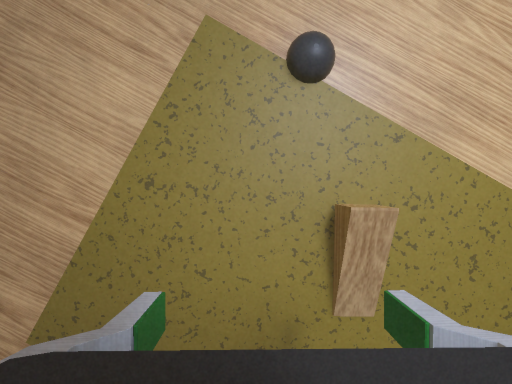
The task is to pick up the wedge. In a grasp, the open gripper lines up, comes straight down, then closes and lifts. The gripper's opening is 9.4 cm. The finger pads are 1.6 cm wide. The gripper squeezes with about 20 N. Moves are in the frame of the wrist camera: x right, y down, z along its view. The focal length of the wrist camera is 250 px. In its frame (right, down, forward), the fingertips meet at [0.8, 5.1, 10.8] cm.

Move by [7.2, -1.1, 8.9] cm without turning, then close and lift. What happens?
It's held firmly, and lifts cleanly.

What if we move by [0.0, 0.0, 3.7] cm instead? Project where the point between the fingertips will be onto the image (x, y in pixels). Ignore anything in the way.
[270, 279]

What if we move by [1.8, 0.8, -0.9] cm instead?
[322, 340]

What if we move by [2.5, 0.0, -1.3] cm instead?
[344, 326]

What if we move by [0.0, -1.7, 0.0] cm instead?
[275, 270]

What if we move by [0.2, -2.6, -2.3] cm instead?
[288, 265]

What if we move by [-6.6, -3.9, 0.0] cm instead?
[122, 219]

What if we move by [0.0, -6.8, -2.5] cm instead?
[281, 141]
